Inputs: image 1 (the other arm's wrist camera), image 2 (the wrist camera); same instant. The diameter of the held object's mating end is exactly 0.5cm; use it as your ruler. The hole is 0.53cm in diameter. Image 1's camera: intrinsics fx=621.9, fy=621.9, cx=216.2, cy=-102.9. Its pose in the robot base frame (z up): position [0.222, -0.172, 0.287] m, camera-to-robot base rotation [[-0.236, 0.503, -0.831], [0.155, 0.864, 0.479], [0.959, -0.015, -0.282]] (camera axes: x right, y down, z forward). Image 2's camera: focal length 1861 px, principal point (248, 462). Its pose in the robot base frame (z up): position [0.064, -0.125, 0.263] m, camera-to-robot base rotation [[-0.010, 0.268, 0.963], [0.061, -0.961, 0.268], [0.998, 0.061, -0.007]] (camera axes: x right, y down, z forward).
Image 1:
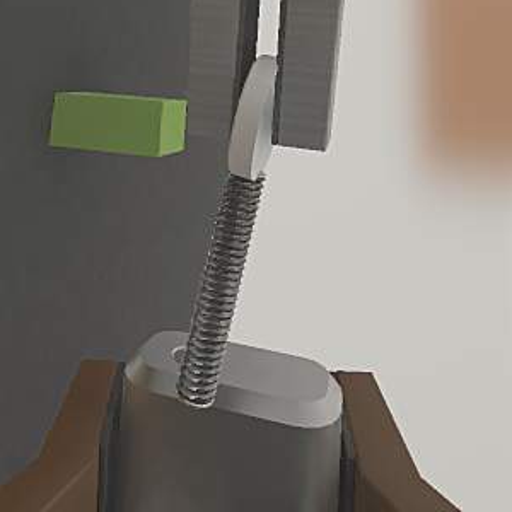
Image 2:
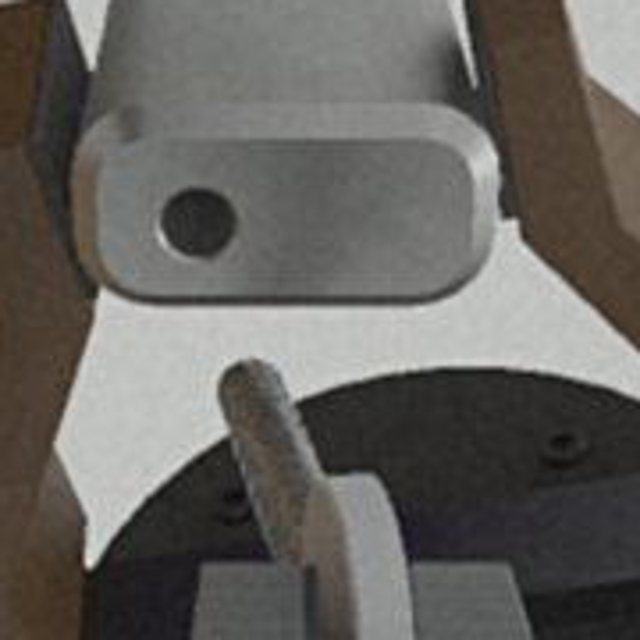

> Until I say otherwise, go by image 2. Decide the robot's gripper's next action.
Tilt the held object's tail end 10° left, pivoting on its tip. Shift the held object 3.9 mm left and 11.9 mm toward the camera. Then guide it straight in.
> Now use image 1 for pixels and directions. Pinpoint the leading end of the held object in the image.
(193, 396)
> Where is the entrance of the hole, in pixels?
(191, 355)
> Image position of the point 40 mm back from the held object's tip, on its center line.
(272, 66)
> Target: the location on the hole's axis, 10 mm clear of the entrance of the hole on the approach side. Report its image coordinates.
(198, 276)
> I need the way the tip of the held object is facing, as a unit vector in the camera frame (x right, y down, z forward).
[-0.26, 0.95, -0.19]
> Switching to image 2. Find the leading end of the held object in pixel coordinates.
(249, 387)
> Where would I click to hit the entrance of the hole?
(198, 225)
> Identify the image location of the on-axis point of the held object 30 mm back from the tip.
(338, 620)
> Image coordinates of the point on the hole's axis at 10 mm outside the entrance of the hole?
(194, 288)
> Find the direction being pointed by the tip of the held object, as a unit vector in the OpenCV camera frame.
[-0.17, -0.48, 0.86]
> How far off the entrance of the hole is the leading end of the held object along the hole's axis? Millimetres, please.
1.2 mm
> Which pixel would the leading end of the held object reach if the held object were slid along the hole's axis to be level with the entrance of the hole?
(249, 379)
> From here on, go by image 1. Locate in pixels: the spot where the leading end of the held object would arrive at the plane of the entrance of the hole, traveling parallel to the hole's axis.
(192, 408)
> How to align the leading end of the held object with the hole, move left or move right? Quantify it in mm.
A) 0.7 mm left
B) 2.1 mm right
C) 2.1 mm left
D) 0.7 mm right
A
